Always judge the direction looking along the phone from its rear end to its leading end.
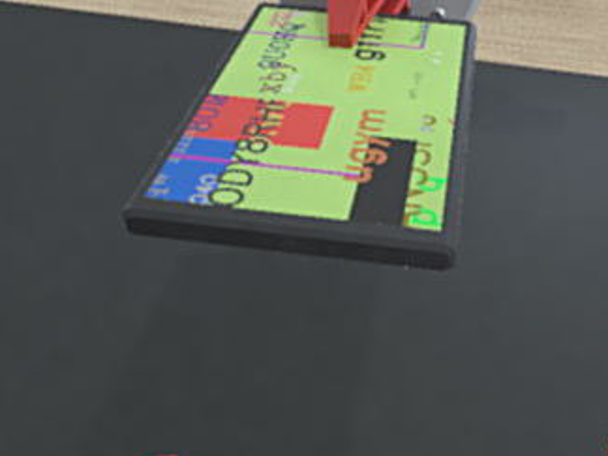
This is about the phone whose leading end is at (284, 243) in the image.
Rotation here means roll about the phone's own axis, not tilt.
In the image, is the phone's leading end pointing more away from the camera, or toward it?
Toward
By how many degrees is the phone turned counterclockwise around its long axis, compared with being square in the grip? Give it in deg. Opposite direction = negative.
+5
